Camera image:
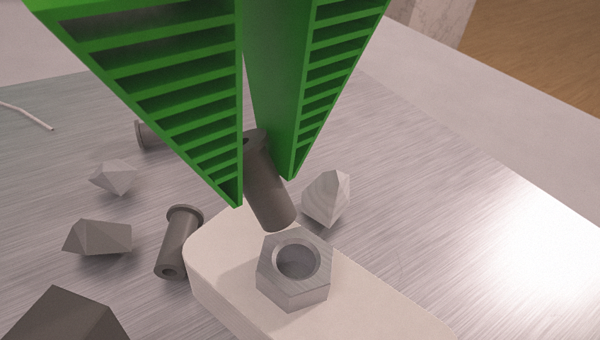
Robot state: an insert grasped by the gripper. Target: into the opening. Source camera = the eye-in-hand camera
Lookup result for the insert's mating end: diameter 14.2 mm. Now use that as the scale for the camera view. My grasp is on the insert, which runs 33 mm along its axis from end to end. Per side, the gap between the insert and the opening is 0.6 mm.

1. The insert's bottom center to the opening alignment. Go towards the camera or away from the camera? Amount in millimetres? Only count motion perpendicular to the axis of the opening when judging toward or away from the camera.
7.9 mm towards
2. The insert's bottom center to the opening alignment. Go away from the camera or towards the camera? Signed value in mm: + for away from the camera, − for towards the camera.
-7.9
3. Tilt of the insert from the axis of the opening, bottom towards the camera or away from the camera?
towards
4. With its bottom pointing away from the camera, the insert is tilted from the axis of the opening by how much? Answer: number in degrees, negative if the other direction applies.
-13
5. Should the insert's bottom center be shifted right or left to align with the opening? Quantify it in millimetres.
7.6 mm right
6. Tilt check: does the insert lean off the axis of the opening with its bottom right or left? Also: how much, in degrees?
26° right
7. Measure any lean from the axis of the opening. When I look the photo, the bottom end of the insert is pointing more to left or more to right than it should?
right
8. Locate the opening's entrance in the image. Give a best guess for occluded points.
(296, 258)
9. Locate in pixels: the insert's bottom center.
(279, 219)
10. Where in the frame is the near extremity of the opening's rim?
(295, 276)
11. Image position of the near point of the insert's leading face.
(276, 231)
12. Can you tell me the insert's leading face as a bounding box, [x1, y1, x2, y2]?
[262, 206, 297, 232]
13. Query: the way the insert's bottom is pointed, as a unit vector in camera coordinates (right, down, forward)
[0.36, 0.81, 0.46]
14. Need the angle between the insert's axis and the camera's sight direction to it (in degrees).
57
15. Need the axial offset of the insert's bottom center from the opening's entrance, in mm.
12.7
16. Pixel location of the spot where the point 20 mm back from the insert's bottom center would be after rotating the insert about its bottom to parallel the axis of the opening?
(281, 181)
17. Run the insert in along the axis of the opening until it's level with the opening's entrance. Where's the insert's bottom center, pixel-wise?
(278, 239)
